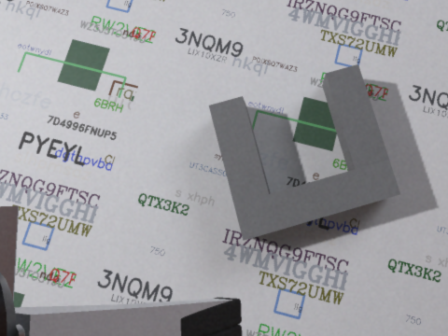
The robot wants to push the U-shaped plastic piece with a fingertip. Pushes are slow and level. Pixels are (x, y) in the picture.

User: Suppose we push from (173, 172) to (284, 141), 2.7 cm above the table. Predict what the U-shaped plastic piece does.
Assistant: It slides, and turns clockwise by about 15° (seen from above).
